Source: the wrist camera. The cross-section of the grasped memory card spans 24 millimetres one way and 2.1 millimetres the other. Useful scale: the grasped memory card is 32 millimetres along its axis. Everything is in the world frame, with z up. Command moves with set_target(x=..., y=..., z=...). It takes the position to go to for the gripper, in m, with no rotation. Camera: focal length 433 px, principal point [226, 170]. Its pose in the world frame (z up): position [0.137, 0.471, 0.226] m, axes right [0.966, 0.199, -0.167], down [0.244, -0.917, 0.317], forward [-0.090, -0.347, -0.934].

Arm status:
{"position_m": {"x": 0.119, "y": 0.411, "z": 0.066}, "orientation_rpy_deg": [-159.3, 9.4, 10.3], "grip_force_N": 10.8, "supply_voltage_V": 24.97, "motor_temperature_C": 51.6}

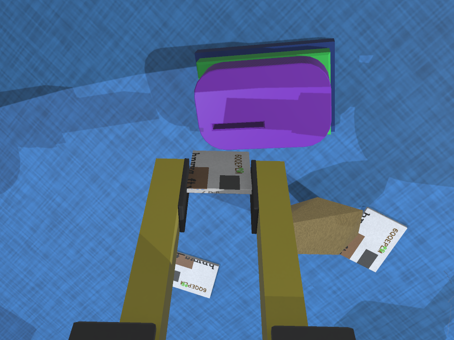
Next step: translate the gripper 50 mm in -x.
set_target(x=0.069, y=0.411, z=0.066)
